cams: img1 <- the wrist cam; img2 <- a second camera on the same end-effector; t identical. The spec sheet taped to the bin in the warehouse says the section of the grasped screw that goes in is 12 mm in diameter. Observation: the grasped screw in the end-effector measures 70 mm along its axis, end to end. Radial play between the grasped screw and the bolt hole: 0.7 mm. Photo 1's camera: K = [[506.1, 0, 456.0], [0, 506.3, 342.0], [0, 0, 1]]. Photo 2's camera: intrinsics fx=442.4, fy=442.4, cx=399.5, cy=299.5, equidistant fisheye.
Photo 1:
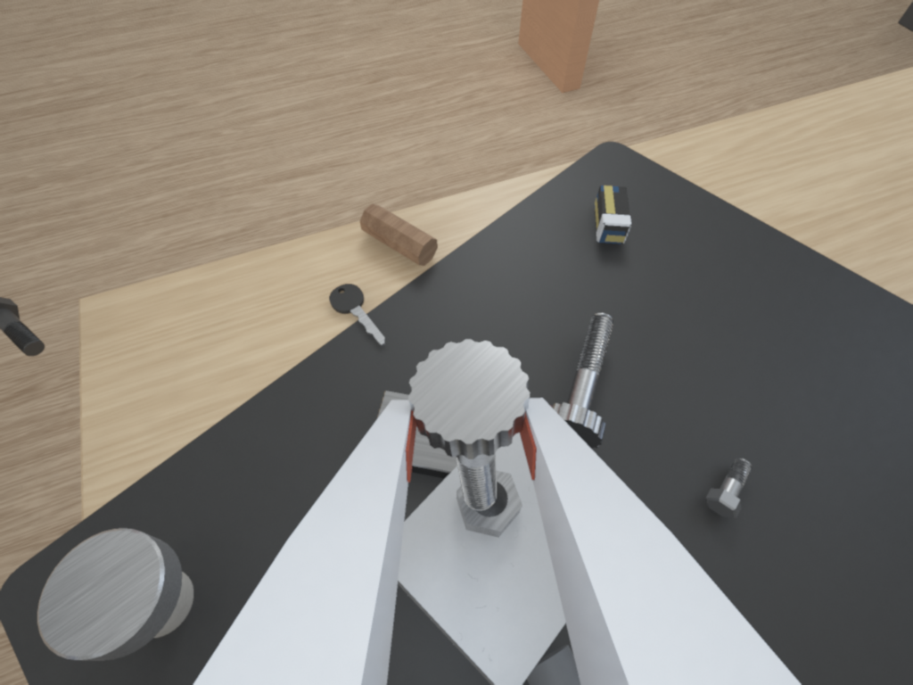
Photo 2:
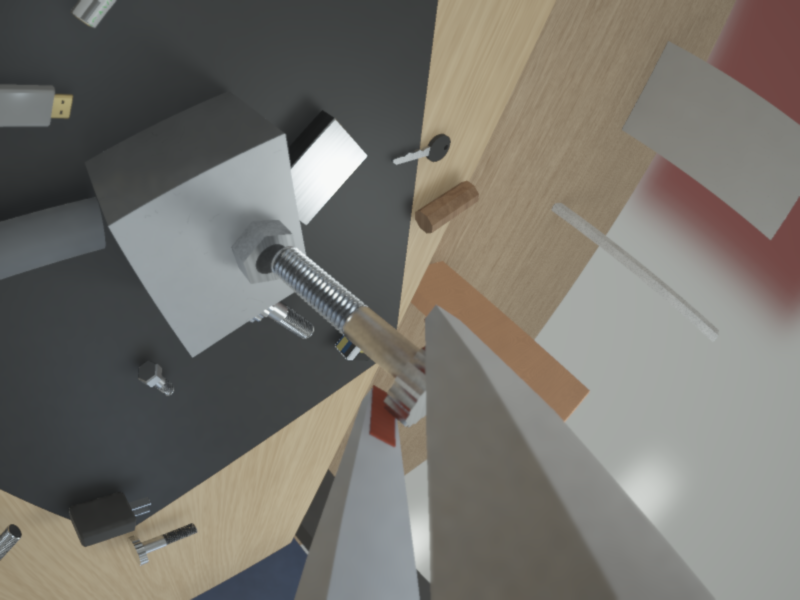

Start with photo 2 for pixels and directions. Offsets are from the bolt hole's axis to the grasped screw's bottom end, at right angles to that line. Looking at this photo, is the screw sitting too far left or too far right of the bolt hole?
It's sitting too far right.

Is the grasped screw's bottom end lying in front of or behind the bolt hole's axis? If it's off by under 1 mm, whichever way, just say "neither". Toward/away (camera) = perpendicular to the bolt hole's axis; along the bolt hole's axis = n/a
in front

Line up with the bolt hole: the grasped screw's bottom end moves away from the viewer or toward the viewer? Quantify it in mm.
away, 1.8 mm

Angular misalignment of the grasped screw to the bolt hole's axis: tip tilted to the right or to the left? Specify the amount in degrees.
left, 6°

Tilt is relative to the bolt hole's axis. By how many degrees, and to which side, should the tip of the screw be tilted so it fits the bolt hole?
6° to the right

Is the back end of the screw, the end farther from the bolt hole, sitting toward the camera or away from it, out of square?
Away from it

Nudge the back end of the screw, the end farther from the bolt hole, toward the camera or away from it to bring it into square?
Toward the camera

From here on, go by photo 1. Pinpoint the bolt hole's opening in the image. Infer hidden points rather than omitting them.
[489, 497]

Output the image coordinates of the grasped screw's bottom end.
[479, 494]

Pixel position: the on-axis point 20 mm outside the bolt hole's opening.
[492, 480]

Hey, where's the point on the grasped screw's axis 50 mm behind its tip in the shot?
[472, 427]

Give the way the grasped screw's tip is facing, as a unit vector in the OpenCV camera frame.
[0.07, 0.60, 0.80]

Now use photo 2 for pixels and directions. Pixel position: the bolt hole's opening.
[271, 259]

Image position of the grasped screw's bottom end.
[283, 259]

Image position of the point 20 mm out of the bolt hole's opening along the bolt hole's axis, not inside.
[301, 293]

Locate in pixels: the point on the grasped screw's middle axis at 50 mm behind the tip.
[387, 347]

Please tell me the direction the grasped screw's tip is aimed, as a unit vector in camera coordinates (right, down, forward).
[-0.74, -0.57, 0.37]

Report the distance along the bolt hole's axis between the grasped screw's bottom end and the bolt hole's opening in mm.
5.4 mm

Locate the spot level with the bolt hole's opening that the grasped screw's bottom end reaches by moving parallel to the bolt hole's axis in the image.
[276, 250]

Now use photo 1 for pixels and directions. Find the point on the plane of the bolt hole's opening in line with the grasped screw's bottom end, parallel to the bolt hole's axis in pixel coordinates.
[479, 498]
